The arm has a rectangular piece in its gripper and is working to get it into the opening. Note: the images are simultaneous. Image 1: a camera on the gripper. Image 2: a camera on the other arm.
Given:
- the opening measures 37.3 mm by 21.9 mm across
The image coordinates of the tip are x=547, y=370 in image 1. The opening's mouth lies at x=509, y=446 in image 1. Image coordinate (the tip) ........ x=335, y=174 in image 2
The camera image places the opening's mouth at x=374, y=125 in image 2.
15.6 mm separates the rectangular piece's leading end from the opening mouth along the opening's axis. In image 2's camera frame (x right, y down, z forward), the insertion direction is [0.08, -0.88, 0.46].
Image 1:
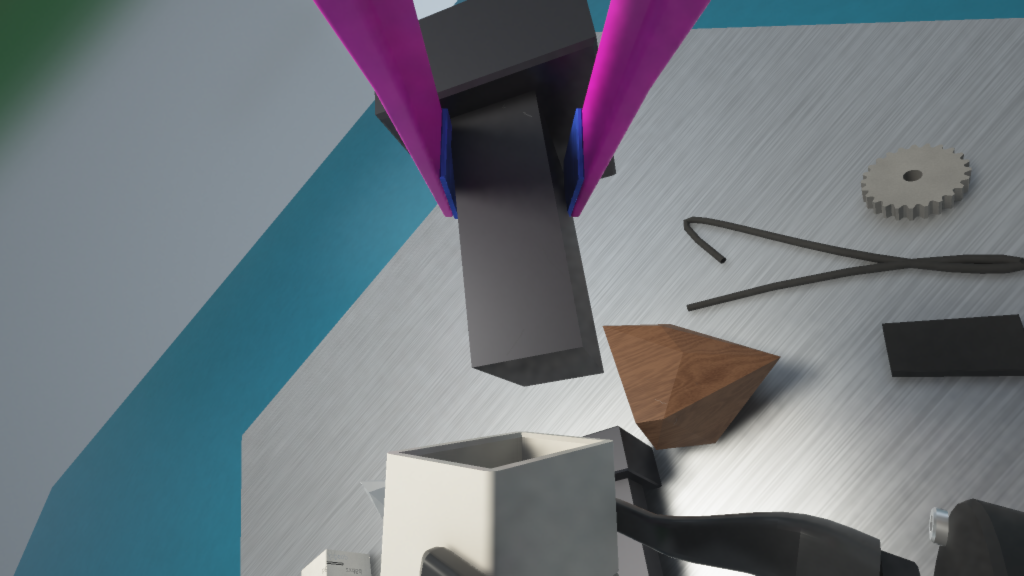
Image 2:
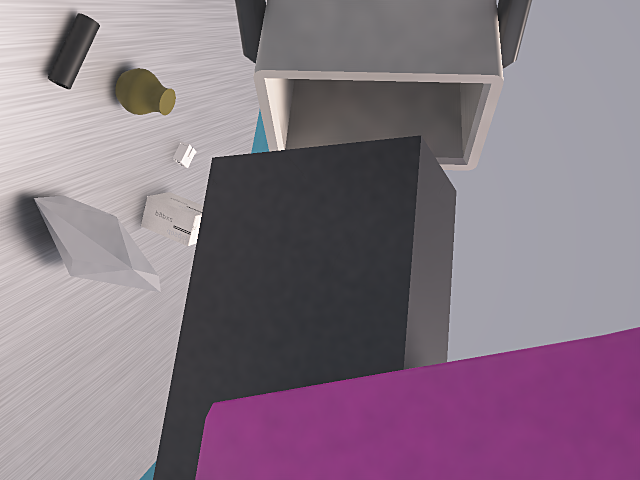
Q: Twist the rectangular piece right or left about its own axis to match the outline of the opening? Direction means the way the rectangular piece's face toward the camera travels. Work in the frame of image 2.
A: Right

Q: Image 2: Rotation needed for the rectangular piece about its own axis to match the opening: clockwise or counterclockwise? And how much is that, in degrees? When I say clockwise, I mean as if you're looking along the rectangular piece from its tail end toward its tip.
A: 22° clockwise

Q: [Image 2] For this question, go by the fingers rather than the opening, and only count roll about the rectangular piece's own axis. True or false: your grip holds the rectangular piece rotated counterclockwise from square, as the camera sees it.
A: False

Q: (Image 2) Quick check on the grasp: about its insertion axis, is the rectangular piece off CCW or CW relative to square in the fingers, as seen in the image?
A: CW

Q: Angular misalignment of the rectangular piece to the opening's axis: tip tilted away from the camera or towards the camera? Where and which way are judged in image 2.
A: Towards

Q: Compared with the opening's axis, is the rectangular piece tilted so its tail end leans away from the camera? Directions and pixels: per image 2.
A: Yes

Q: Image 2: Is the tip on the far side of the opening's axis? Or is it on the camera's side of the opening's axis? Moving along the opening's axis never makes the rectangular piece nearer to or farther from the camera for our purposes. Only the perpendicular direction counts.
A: Camera's side

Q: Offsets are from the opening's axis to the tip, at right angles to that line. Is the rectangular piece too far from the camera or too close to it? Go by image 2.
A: Too close to the camera, by 5 mm.

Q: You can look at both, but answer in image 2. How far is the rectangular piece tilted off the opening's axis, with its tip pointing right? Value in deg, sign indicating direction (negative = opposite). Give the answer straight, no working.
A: 2

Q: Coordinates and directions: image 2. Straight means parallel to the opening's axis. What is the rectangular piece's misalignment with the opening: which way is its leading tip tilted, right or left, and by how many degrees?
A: Right, 2 degrees
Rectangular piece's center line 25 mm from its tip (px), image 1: x=531, y=267
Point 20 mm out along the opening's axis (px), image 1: x=509, y=350
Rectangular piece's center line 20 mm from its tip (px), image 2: x=321, y=288
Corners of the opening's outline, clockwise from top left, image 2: x=270, y=82, x=484, y=87, x=463, y=162, x=284, y=156
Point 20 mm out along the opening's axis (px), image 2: x=369, y=214
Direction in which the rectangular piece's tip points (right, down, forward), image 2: [0.12, -0.95, 0.28]
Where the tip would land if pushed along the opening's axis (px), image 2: x=341, y=104
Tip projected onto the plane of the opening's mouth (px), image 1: x=548, y=445

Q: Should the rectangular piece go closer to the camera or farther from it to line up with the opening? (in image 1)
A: Closer

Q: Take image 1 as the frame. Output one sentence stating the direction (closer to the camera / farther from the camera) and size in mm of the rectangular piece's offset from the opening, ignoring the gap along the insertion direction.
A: The rectangular piece is 2 mm farther from the camera.
